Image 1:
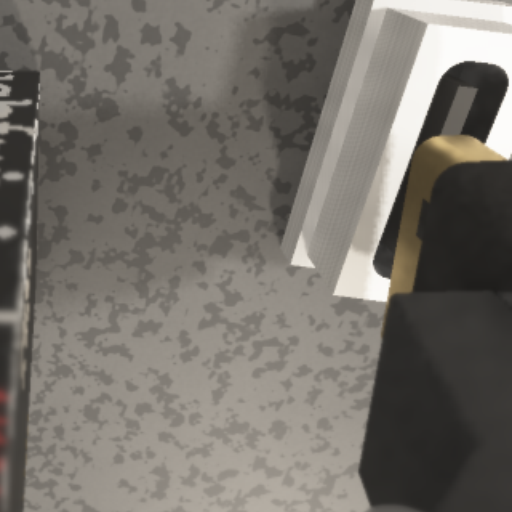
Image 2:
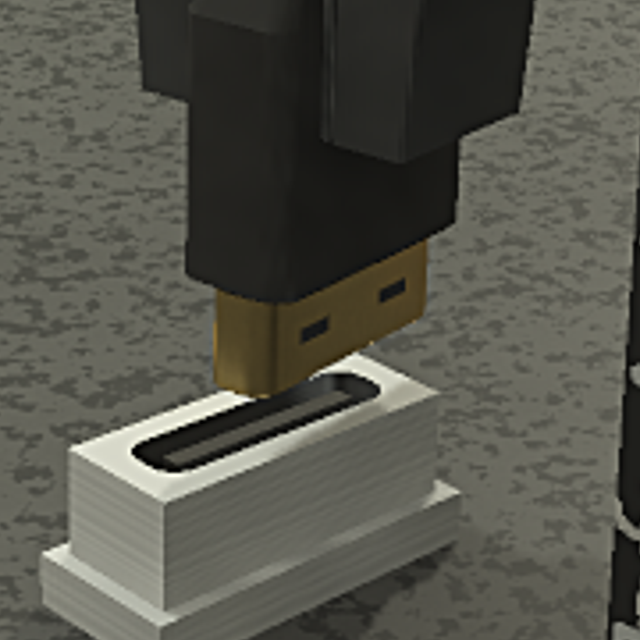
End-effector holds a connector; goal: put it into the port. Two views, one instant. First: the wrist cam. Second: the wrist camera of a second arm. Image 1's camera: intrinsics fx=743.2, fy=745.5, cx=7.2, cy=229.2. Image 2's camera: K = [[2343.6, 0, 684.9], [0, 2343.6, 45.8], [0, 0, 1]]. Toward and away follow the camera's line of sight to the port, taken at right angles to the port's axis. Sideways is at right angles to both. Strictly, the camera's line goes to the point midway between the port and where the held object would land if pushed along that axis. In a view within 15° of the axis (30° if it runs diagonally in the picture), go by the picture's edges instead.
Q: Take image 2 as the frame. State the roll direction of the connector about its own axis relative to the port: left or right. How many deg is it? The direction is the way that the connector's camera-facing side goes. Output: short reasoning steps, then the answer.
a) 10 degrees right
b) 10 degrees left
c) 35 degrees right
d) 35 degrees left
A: Across its tip, its midline runs from (294, 336) to (352, 356)
Matched to the port, that would run from (299, 334) to (348, 358)
So it's rolled about 10° right
=> a
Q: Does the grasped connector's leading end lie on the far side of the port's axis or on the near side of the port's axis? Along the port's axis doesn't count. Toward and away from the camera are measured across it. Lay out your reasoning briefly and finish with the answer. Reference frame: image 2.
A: Image 2: tip at (323, 346), port at (260, 419)
Image 1: tip at (427, 248), port at (436, 178)
Let g be the gap along the axis, d the offset away from image 2's camera, and s the offset to the right in image 2
s ≈ 6.4 mm
In image 2 it looks 7.6 mm out along the axis: 0.9 g + 0.45 d - 0.01 s = 7.6
In image 1 it looks 5.2 mm out along the axis: 0.55 g + 0.82 d - 0.18 s = 5.2
Solving: g = 7.0 mm, d = 3.1 mm
=> far side
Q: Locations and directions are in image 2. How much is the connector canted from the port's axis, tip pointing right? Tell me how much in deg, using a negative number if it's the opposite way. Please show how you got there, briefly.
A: Tip at (323, 346)
20 mm back along its center line: (328, 169)
If it were straight, that would be at (328, 169)
The difference has a component of 0.0 px right
At about 9.75 px/mm, that's 0.0 / 9.75 = 0.0 mm
Its back end leans asin(0.0 / 20) = 0° that way
=> 0
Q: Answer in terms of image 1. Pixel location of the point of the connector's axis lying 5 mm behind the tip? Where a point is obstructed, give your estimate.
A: (446, 267)
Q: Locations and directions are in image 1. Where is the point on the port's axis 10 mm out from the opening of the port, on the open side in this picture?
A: (476, 210)
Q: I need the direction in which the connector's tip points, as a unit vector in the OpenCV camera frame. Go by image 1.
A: [0.06, -0.43, 0.90]
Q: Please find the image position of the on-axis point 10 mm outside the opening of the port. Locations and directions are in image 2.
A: (262, 332)
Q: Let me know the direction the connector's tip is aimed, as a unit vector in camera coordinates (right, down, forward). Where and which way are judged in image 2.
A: [-0.07, 0.95, 0.29]
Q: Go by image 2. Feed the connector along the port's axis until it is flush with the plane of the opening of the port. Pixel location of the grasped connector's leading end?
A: (322, 406)
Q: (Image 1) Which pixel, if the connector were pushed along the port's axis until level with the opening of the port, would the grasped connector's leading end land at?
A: (403, 224)
